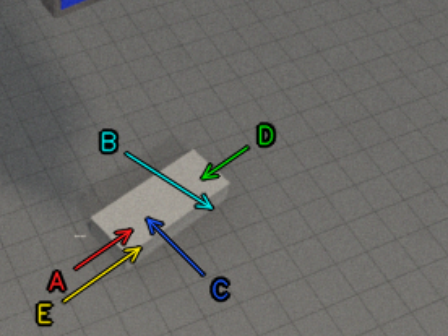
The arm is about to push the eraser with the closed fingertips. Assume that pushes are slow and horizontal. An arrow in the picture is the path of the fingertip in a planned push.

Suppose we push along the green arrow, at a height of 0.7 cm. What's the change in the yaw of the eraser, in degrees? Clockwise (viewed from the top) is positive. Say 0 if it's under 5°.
0
